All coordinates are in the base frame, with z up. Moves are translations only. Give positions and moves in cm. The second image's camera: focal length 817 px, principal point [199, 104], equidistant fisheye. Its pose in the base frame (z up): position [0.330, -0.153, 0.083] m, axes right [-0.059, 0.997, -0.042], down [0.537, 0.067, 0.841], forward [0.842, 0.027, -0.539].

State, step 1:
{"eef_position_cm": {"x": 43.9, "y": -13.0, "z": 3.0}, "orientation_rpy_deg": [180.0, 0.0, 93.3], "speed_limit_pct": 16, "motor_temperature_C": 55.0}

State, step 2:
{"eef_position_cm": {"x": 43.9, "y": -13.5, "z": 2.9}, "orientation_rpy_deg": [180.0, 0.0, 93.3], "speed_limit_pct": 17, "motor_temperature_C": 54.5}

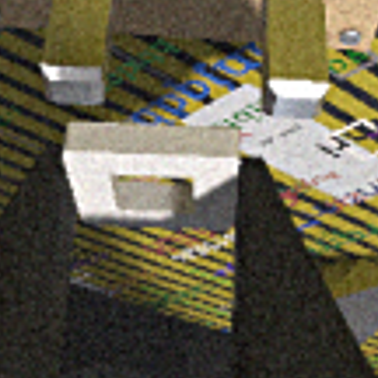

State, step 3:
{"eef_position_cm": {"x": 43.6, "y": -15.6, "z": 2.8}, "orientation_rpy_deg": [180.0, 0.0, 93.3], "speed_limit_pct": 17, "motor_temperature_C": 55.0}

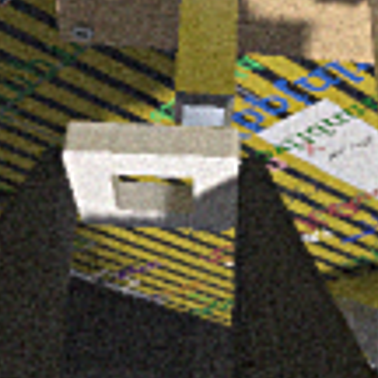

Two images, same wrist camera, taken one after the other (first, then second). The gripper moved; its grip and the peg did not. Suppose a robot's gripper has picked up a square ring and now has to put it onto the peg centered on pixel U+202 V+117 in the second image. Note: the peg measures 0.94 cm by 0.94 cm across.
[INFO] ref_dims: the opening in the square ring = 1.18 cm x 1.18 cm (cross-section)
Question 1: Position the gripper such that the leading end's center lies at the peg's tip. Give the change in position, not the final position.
{"x": 0.4, "y": 0.7, "z": -1.1}
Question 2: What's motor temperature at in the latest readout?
55.0 C
